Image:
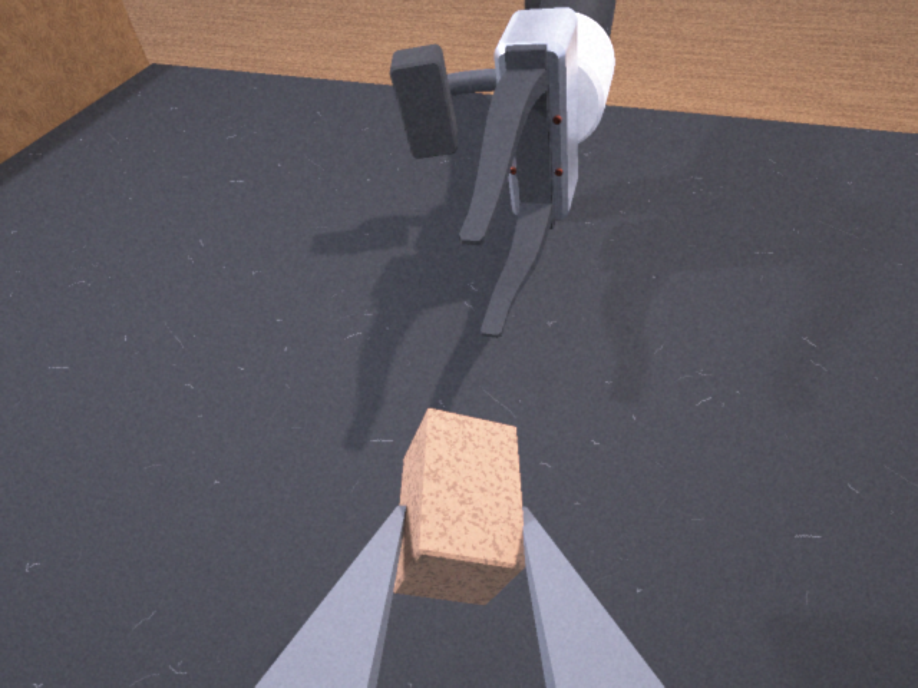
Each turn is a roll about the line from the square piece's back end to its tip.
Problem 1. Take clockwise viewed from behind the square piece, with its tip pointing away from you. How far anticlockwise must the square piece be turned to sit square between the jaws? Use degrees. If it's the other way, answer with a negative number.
18

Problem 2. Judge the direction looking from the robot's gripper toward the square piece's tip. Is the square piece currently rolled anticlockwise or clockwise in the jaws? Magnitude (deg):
clockwise, 18°
